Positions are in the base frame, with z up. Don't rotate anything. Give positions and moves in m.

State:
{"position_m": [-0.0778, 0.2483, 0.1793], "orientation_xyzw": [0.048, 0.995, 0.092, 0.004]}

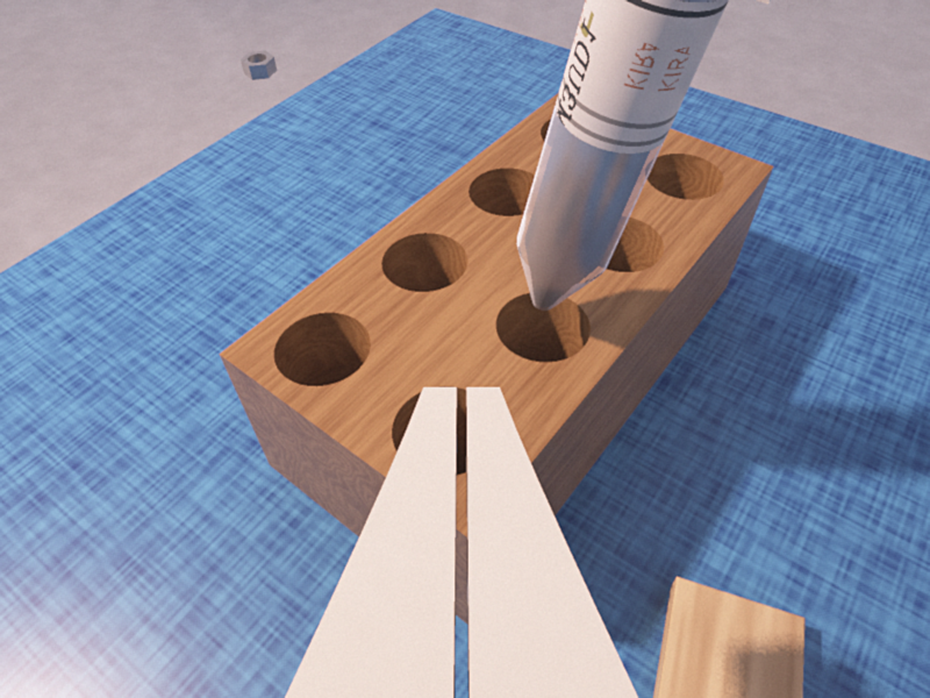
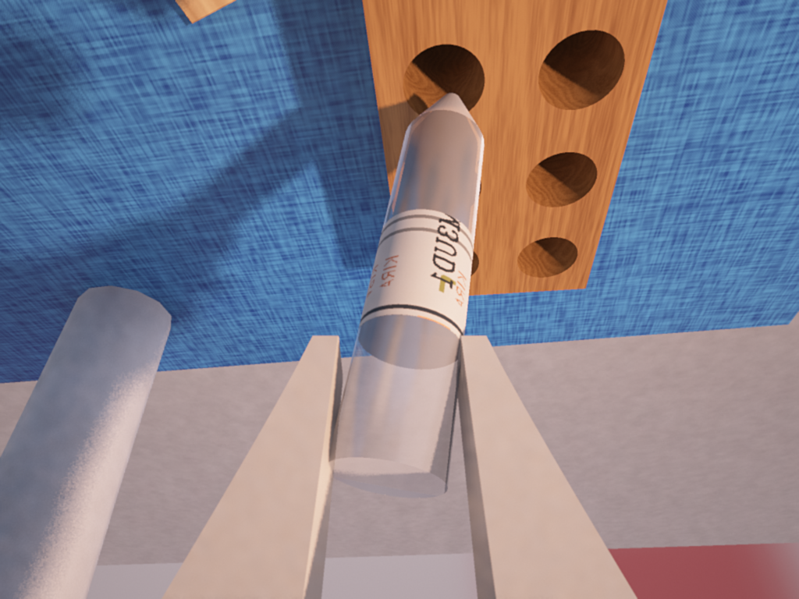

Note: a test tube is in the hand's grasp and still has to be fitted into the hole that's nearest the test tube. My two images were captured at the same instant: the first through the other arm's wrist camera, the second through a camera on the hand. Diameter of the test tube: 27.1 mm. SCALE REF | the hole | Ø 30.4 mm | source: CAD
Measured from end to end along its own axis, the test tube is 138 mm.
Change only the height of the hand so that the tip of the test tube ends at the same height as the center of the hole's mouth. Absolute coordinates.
[-0.0778, 0.2483, 0.1721]
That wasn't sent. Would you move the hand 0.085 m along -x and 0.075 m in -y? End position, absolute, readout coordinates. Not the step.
[-0.1628, 0.1733, 0.1793]
